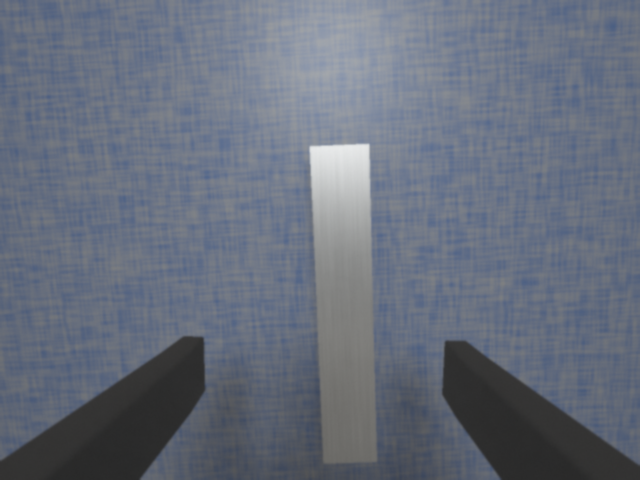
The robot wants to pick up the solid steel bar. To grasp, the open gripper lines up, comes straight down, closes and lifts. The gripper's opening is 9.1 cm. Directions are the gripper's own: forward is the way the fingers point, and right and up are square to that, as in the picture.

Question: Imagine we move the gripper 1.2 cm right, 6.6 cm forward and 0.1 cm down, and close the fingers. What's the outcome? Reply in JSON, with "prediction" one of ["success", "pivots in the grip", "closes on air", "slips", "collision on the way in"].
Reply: {"prediction": "closes on air"}
